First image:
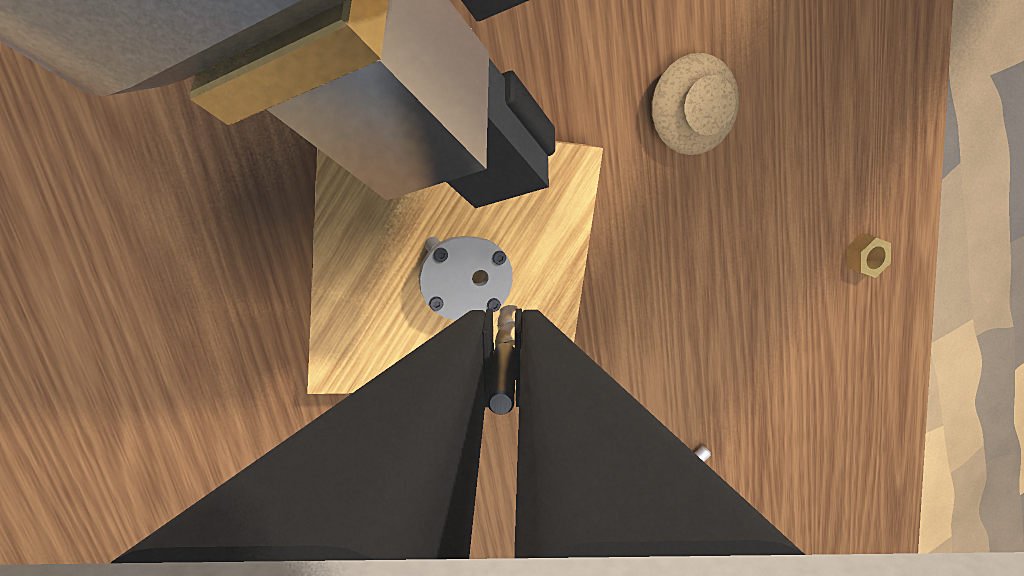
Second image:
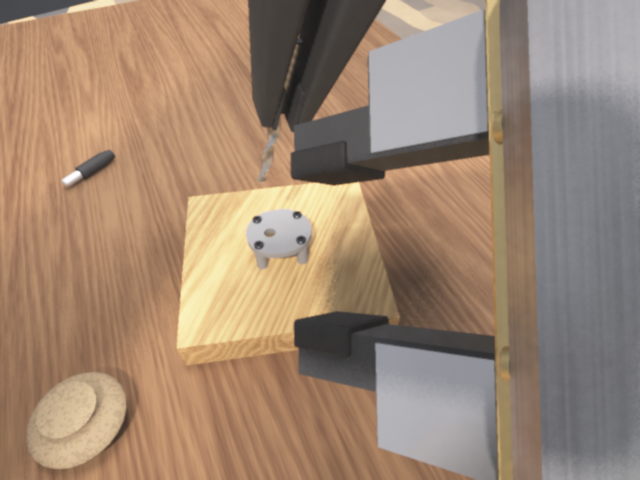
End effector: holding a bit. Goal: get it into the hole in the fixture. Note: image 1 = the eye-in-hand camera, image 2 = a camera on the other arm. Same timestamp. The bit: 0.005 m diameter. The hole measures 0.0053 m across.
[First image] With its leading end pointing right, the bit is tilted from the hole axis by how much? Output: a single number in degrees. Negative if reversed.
17.9
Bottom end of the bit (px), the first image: (508, 309)
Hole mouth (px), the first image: (480, 278)
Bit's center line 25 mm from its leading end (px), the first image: (505, 343)
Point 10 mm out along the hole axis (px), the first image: (488, 287)
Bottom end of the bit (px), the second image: (261, 179)
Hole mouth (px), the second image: (269, 232)
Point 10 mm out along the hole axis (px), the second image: (267, 217)
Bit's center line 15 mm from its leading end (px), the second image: (269, 148)
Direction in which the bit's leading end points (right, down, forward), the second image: [-0.28, 0.68, 0.68]
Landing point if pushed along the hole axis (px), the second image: (269, 232)
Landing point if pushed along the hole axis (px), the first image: (480, 278)
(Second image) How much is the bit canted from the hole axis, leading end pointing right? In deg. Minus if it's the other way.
-17.9
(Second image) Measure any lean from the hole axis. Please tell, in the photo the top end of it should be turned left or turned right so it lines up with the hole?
left
